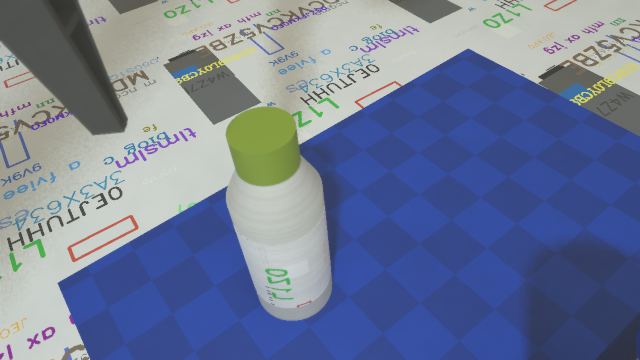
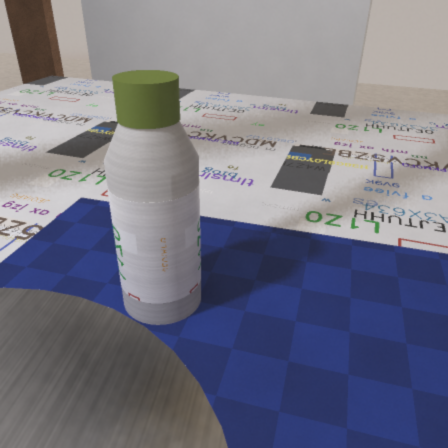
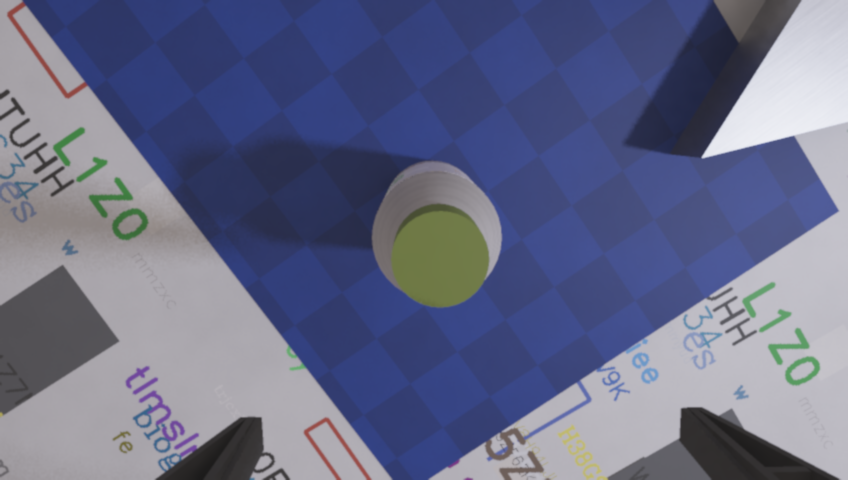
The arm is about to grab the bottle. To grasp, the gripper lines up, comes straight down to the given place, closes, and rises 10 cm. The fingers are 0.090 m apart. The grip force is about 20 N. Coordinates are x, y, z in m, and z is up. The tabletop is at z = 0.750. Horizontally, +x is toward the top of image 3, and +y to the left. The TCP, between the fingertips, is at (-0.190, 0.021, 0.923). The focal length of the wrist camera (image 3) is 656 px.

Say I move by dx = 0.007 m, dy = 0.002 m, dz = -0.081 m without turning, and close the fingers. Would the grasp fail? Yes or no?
Yes
